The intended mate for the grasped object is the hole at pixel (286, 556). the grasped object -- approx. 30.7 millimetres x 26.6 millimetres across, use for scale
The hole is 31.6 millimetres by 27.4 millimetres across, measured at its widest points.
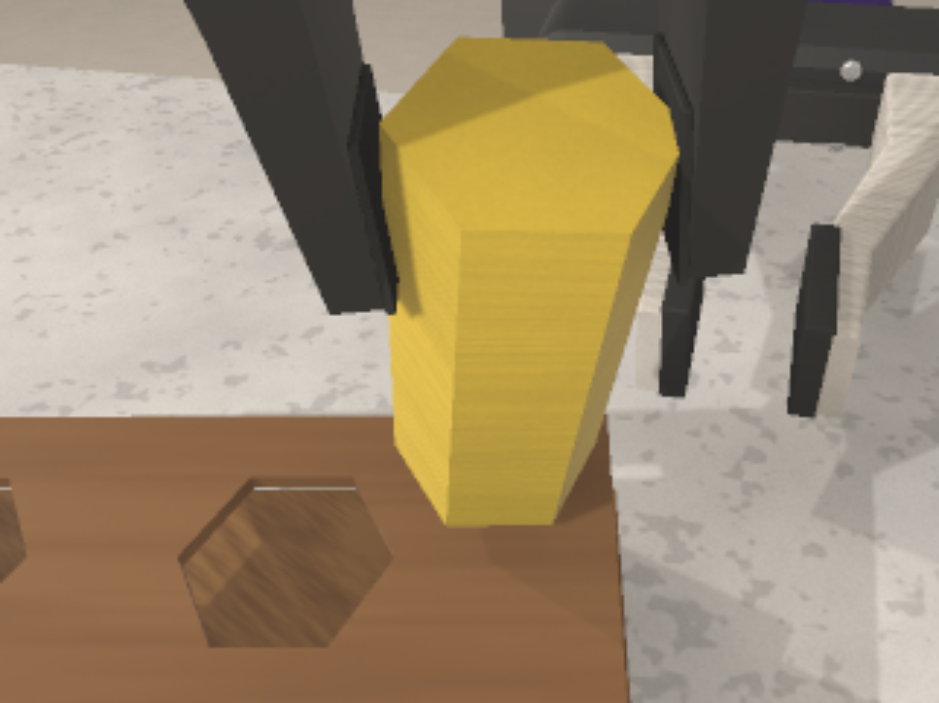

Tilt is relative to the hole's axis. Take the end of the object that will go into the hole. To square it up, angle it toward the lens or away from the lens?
Toward the lens

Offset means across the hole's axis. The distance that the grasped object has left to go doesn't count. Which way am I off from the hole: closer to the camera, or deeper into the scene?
Deeper into the scene.

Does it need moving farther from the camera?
No.

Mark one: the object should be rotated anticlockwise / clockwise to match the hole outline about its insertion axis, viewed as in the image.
clockwise

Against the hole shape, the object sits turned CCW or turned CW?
CCW

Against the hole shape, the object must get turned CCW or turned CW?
CW

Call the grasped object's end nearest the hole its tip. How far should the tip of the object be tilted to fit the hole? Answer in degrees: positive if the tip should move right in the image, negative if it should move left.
+4°

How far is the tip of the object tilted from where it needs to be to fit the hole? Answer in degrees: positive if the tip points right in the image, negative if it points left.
-4°

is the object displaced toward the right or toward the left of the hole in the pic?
toward the right

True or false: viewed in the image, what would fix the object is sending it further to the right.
False

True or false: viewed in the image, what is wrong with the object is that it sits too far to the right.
True
